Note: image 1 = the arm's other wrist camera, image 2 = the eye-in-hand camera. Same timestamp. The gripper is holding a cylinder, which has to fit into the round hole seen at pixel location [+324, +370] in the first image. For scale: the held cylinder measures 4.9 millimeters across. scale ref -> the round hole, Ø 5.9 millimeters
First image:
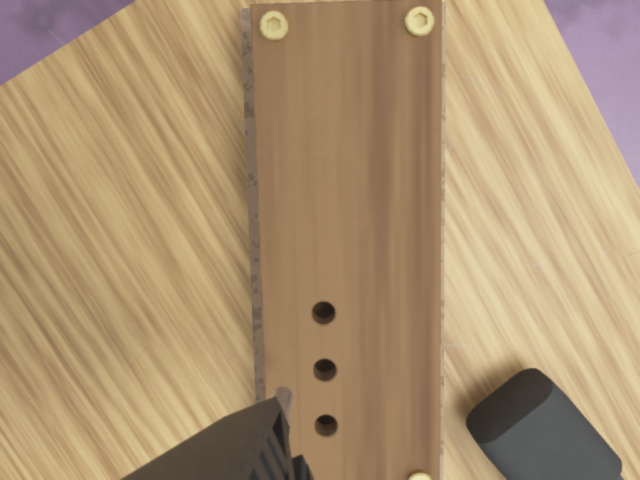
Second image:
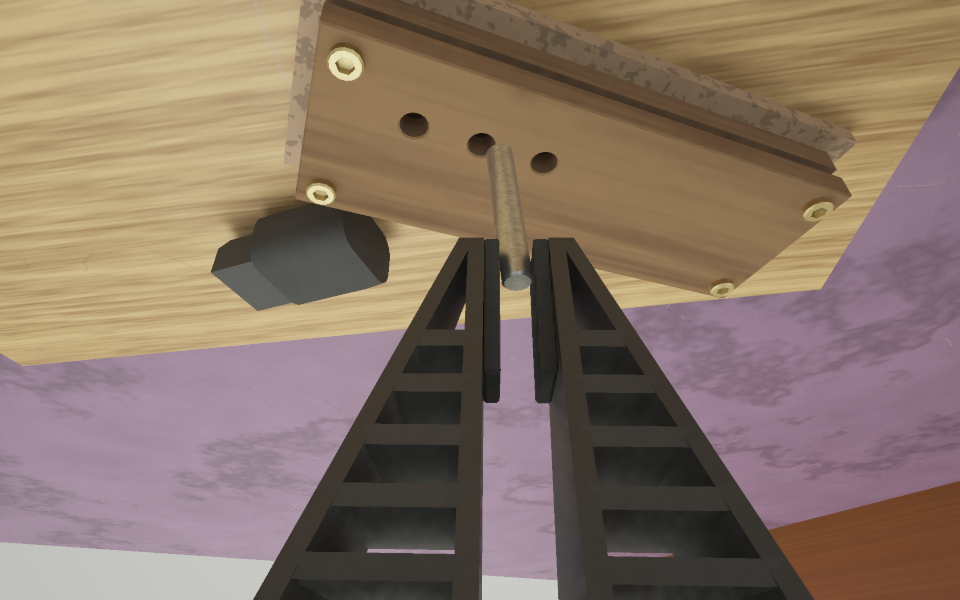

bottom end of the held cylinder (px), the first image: (282, 396)
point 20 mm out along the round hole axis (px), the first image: (325, 407)
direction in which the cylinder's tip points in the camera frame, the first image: [0.03, -0.06, 1.00]
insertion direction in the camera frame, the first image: [0.01, -0.11, 0.99]
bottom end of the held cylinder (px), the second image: (499, 153)
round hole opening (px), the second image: (481, 145)
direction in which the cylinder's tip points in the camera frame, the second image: [-0.07, -0.82, 0.57]
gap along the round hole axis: 13.3 mm
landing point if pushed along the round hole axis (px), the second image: (496, 108)
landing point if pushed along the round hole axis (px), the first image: (286, 373)

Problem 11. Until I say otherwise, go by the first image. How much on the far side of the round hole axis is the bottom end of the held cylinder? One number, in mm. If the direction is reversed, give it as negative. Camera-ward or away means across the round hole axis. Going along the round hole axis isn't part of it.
1.6

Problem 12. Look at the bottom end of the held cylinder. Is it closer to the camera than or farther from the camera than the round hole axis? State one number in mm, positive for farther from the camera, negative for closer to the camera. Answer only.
1.6

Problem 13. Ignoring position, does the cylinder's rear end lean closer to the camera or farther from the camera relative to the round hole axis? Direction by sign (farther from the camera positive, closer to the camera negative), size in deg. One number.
-3

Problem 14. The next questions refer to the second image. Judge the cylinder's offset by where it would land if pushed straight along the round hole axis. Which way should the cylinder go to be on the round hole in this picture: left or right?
left

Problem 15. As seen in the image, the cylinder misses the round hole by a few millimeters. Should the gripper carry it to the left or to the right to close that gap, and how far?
To the left, 3.4 mm
